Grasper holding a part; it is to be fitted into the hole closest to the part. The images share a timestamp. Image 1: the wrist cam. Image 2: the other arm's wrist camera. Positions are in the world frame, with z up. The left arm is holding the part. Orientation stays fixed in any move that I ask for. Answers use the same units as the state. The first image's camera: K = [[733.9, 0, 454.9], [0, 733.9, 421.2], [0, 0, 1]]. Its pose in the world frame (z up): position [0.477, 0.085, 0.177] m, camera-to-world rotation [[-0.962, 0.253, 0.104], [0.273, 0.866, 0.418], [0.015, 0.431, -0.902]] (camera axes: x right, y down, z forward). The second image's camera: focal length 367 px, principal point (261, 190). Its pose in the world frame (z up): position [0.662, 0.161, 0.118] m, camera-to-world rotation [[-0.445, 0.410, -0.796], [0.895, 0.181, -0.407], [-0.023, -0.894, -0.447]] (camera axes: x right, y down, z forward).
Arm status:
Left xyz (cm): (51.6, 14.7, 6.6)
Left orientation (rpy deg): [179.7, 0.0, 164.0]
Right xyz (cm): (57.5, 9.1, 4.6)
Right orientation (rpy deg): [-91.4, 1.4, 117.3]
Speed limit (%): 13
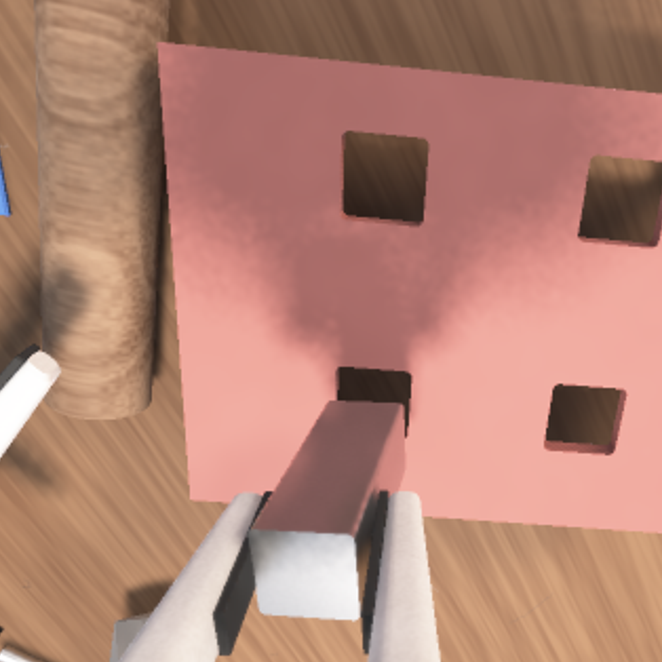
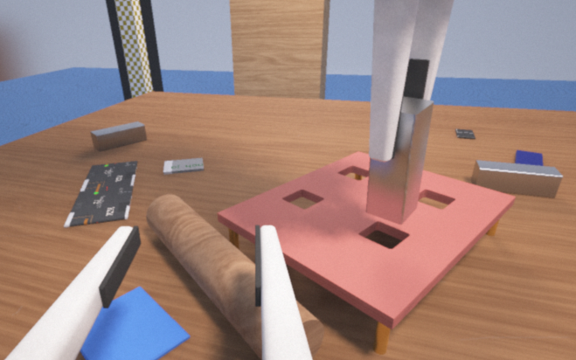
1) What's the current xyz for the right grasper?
(57.5, 9.1, 4.6)
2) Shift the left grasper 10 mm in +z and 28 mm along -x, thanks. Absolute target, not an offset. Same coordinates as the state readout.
(48.8, 14.7, 7.6)
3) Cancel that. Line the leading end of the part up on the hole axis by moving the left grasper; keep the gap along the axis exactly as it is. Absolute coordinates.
(51.5, 14.5, 6.6)
